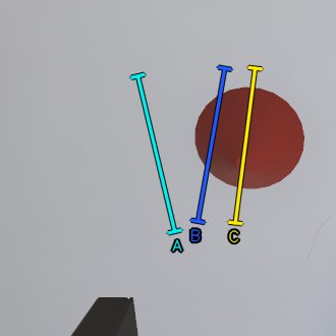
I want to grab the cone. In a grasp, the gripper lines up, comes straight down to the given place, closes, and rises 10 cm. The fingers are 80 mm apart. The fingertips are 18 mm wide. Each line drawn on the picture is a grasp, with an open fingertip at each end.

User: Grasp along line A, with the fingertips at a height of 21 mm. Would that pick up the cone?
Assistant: No
